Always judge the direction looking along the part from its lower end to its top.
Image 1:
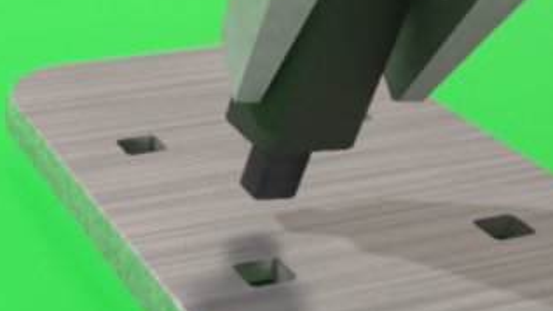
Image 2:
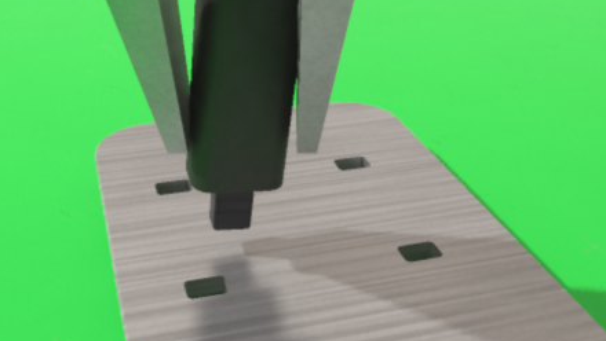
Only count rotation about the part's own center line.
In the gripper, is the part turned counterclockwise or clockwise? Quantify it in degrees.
Clockwise, 15.0 degrees
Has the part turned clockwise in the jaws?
Yes
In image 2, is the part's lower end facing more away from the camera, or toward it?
Away
